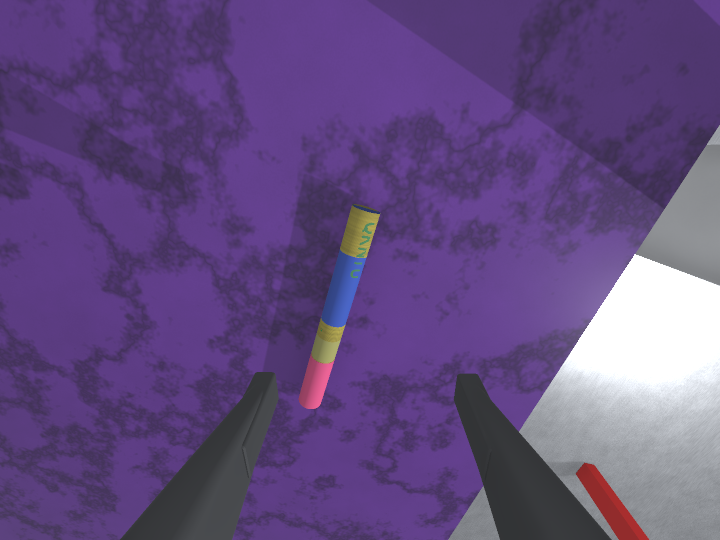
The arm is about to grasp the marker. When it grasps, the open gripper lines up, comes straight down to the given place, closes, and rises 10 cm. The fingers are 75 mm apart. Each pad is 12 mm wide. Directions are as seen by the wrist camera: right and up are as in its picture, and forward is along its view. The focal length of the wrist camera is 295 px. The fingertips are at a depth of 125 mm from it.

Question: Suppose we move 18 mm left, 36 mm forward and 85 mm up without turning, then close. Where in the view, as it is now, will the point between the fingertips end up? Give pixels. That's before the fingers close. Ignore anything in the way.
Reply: [330, 203]

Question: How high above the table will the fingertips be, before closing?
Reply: 7 mm

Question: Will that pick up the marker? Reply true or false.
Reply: true

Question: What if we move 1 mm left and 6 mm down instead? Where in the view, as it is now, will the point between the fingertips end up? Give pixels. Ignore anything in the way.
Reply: [362, 399]

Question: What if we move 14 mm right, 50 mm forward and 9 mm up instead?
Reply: [387, 337]

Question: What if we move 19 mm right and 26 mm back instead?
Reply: [423, 417]

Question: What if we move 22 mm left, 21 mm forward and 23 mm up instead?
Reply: [320, 323]
